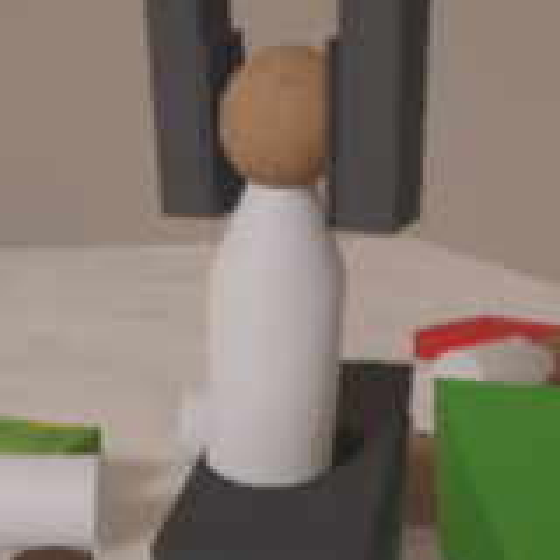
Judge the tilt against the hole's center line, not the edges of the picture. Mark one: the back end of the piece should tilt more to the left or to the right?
left
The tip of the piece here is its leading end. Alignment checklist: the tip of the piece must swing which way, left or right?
right
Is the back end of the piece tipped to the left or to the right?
right
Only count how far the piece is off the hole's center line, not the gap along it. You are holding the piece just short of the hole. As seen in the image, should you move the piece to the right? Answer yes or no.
Yes
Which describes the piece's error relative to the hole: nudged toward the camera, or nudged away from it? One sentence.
It's nudged toward the camera.
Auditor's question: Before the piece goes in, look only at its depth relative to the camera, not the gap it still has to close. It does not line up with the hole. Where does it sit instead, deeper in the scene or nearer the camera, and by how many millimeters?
Nearer the camera, 7.9 mm
